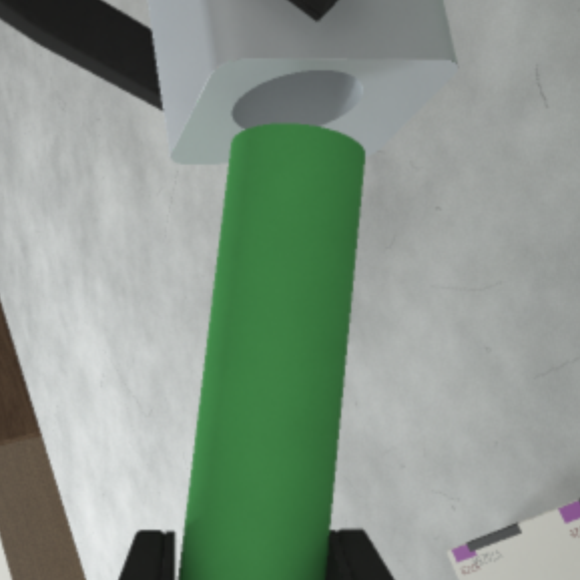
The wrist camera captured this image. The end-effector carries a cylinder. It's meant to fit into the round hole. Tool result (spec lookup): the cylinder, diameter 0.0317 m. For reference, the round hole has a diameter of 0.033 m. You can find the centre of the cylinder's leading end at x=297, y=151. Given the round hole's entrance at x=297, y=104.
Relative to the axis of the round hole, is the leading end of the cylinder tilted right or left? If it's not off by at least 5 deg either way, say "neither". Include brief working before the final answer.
Leading end at x=297, y=151
50 mm back along its center line: x=275, y=359
If it were straight, that would be at x=334, y=357
The difference has a component of 58.8 px left
At about 4.46 px/mm, that's 58.8 / 4.46 = 13.2 mm
Its rear end leans asin(13.2 / 50) = 15° that way, so its leading end points right
=> Right
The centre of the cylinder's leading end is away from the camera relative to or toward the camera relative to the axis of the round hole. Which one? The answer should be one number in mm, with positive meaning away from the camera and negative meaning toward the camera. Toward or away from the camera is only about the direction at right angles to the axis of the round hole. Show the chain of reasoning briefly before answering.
Leading end at x=297, y=151, round hole at x=297, y=104
Gap along the axis ≈ 15.9 mm
Pushed straight in, it lands at x=286, y=89
Its miss has a component of 16.2 px toward the camera
Scale that way ≈ 1.83 px/mm
Offset = 16.2 / 1.83 = 8.9 mm
=> -8.9
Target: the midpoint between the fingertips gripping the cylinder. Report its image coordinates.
x=250, y=568
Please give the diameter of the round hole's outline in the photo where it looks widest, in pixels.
133 px
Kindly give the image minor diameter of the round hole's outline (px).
58 px
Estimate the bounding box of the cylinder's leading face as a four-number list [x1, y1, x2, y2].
[231, 123, 365, 175]
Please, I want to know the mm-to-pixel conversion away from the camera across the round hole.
1.8
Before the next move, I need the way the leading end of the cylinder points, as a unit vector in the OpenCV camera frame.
[0.12, -0.98, 0.17]
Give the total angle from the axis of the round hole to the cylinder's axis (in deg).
15 deg
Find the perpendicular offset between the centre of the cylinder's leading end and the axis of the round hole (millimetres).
9.0 mm
